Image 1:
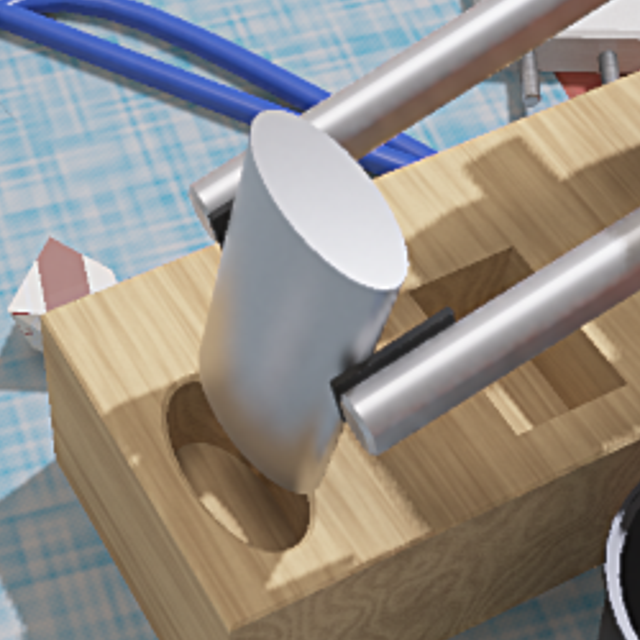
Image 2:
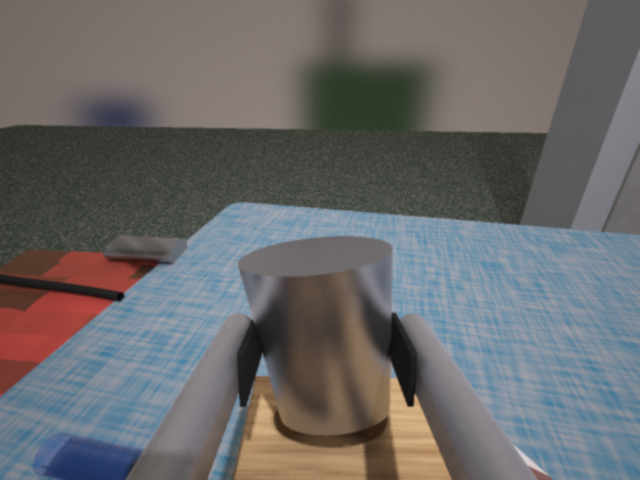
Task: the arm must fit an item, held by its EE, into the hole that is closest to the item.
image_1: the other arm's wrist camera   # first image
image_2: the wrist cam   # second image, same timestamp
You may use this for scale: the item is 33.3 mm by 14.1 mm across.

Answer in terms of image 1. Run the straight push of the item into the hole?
No. Tilt the item's rear end 6.6 degrees left and 2.6 degrees away from the camera, pivoting on its tip. Roll it 2.6 degrees clockwise, as seen from its rear end. Shift the item 3 mm left and 4 mm towards the camera. Then slide it straight in.
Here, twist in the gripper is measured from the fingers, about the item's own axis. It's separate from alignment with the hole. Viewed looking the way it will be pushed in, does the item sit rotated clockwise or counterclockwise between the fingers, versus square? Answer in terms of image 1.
counterclockwise
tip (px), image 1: (259, 413)
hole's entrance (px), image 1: (237, 460)
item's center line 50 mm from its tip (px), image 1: (317, 229)
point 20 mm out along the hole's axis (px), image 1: (241, 392)
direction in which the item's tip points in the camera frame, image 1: [-0.09, 0.50, 0.86]
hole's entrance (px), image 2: (330, 416)
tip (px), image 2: (335, 411)
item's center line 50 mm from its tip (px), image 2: (318, 282)
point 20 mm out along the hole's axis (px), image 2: (331, 373)
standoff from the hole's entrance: 9 mm
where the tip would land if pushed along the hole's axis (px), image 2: (334, 430)
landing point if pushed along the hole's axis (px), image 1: (257, 443)
